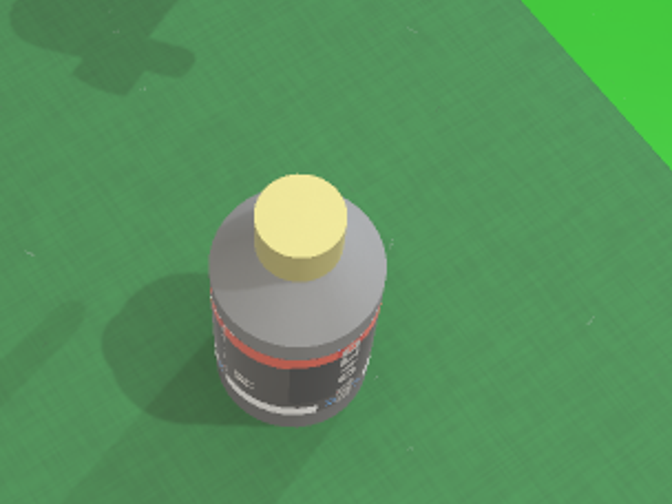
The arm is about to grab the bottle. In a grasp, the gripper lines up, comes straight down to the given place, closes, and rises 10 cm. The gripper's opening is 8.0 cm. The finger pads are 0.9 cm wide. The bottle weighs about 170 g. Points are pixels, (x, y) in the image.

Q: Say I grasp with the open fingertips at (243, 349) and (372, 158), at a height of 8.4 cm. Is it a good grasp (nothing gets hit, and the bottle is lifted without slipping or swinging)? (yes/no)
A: yes
